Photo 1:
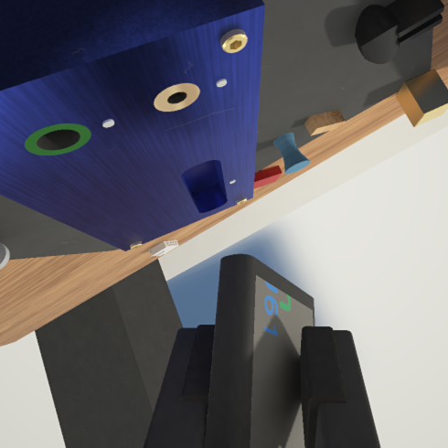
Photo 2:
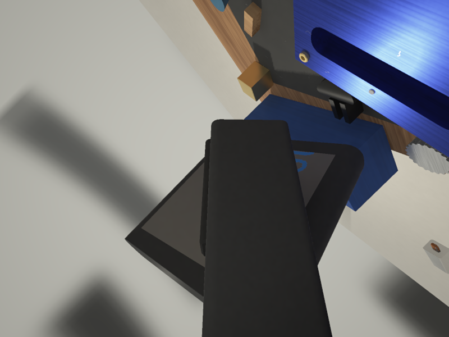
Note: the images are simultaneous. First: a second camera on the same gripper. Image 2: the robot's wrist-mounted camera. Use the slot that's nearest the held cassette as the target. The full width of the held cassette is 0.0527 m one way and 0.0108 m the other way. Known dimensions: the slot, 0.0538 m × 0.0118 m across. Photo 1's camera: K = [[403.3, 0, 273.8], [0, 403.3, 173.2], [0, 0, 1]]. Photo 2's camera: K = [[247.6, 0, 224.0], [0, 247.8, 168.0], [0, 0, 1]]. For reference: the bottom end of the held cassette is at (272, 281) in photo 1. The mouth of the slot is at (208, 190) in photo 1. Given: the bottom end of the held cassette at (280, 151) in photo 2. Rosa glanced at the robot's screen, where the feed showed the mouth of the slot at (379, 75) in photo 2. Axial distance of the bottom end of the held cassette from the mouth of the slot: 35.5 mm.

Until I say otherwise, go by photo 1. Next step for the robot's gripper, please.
Tilt the held cassette's rear end 24.2° to the right and 17.7° away from the viewer, pivoting on its leading end. Roll it 27.4° clockwise, as seen from its rear end. Shift the held cassette 8 mm to the left and 8 mm toward the viewer. Then guide it straight in.
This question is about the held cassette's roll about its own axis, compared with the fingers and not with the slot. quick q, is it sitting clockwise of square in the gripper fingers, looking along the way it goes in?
no
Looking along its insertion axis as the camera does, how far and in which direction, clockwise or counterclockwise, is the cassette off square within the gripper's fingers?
It's 28.2° counterclockwise off square in the fingers.
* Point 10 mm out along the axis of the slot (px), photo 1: (219, 217)
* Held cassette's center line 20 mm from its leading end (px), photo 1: (272, 346)
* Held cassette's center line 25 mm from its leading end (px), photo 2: (241, 203)
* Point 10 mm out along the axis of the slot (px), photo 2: (355, 98)
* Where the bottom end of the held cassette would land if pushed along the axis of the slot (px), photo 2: (354, 79)
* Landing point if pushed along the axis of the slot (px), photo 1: (231, 187)
